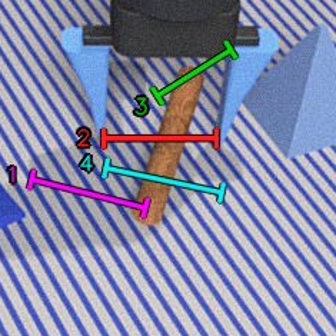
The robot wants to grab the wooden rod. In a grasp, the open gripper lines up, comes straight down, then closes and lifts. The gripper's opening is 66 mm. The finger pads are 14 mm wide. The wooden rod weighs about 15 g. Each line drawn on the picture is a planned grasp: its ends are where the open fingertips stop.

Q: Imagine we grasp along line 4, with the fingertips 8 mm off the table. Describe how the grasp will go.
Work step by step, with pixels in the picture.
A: Open fingertips: (106, 168) and (221, 192)
Way in: clear.
The fingers overlap it by 8 mm from their tips.
Width at the pads: 16 mm
Once gripped, the pads press on it about 5° from head-on.
Weight: about 15 g
Center of mass: (170, 141), 32 mm horizontally from the middle of where it's gripped
The pads can hold that.
Answer: It's held firmly, and lifts cleanly.
